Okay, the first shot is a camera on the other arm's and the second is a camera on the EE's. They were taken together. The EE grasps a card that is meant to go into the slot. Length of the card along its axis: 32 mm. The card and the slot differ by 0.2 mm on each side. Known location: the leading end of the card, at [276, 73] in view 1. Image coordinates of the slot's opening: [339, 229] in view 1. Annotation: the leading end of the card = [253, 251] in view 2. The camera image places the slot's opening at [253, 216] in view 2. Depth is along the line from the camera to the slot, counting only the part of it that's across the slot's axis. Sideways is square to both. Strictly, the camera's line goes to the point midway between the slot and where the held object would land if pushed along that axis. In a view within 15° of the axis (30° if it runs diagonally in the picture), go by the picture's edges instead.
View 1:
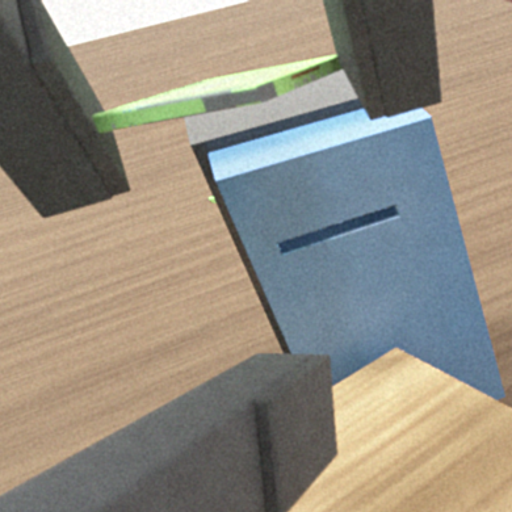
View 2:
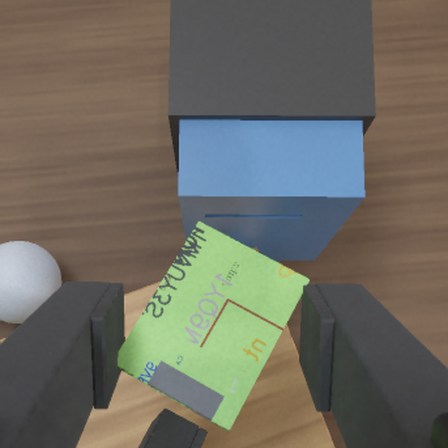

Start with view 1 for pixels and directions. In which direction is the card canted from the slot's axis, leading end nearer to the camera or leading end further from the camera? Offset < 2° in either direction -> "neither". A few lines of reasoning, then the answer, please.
Leading end at [276, 73]
30 mm back along its center line: [179, 107]
If it were straight, that would be at [307, 119]
The difference has a component of 60.5 px nearer to the camera
At about 8.2 px/mm, that's 60.5 / 8.2 = 7.4 mm
Its tail end leans asin(7.4 / 30) = 14° that way, so its leading end points further from the camera
Final answer: further

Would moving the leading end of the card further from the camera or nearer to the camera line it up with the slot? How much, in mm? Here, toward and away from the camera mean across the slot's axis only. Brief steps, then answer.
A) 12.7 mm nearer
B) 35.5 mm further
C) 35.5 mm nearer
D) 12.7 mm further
View 1: leading end at [276, 73], slot at [339, 229]
View 2: leading end at [253, 251], slot at [253, 216]
Let g be the gap along the axis, d the offset away from view 1's camera, and s the offset to the right in view 1
s ≈ 4.7 mm
In view 1 it looks -26.1 mm out along the axis: 0.39 g + 0.92 d - 0.03 s = -26.1
In view 2 it looks 6.7 mm out along the axis: 0.96 g + 0.27 d - 0.04 s = 6.7
Solving: g = 17.2 mm, d = -35.5 mm
Final answer: B

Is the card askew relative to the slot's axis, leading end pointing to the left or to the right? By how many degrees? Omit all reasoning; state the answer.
26° right

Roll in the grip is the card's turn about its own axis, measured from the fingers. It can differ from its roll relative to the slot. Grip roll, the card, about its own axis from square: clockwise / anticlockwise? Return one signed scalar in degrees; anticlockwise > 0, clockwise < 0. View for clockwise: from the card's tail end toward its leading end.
-3
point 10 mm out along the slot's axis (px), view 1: [350, 247]
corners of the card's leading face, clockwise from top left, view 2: [199, 220], [310, 279], [308, 282], [198, 225]
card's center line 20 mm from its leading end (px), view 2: [202, 339]
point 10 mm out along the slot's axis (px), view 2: [253, 255]
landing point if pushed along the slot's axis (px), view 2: [253, 167]
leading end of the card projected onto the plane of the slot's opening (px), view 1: [262, 54]
